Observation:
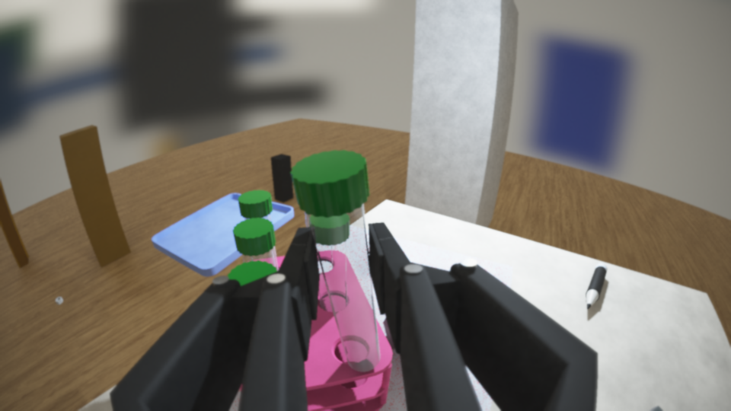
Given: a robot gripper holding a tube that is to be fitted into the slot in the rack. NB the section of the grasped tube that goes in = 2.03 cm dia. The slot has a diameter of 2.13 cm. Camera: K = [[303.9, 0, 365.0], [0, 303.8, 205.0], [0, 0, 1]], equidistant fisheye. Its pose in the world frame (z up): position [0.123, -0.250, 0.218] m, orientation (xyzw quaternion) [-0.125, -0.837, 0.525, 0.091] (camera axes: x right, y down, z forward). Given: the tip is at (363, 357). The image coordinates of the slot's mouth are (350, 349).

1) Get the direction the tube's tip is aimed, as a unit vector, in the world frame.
[-0.14, -0.09, -0.99]
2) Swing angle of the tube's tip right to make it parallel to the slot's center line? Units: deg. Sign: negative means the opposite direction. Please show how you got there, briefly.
Tip at (363, 357)
50 mm back along its center line: (353, 309)
If it were straight, that would be at (365, 299)
The difference has a component of 11.5 px left
At about 2.05 px/mm, that's 11.5 / 2.05 = 5.6 mm
Its rear end leans asin(5.6 / 50) = 6° that way, so its tip points right
Final answer: -6
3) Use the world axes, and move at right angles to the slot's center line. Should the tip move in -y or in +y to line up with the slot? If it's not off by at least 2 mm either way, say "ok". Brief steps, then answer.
Move right ≈ -8.0 mm, along [-0.96, 0.29, 0.00]
Move away from the camera ≈ 9.0 mm, along [-0.29, -0.96, 0.00]
y: -8.0 × 0.29 + 9.0 × -0.96 = -11.0 mm
Final answer: -y
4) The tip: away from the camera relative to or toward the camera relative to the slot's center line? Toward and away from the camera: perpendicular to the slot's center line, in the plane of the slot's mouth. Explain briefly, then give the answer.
Tip at (363, 357), slot at (350, 349)
Gap along the axis ≈ 3.0 mm
Pushed straight in, it lands at (363, 360)
Its miss has a component of 11.3 px toward the camera
Scale that way ≈ 1.25 px/mm
Offset = 11.3 / 1.25 = 9.0 mm
Final answer: Toward
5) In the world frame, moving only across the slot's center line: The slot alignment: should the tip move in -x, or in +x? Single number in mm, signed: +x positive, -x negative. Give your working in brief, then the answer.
Move right ≈ -8.0 mm, along [-0.96, 0.29, 0.00]
Move away from the camera ≈ 9.0 mm, along [-0.29, -0.96, 0.00]
x: -8.0 × -0.96 + 9.0 × -0.29 = 5.1 mm
Final answer: 5.1
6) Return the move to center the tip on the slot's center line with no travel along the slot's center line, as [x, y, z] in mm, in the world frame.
[5.1, -11.0, 0.0]
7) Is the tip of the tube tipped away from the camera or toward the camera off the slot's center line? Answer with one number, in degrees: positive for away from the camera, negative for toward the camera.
7
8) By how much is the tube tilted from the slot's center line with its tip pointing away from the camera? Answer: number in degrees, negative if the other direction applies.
7
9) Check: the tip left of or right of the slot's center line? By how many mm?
8.0 mm right
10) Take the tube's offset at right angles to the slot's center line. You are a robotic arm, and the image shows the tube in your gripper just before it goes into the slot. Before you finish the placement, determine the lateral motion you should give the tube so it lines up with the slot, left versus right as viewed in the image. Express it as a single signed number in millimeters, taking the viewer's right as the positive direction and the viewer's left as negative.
-8.0 mm
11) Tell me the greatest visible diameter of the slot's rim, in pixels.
34
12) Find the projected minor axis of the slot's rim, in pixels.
26
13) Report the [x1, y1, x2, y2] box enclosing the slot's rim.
[333, 336, 367, 362]
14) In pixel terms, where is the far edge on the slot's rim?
(350, 336)
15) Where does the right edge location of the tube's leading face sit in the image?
(378, 357)
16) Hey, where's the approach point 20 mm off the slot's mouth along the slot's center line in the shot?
(350, 329)
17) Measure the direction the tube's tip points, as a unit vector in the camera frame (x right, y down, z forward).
[0.09, 0.84, 0.54]
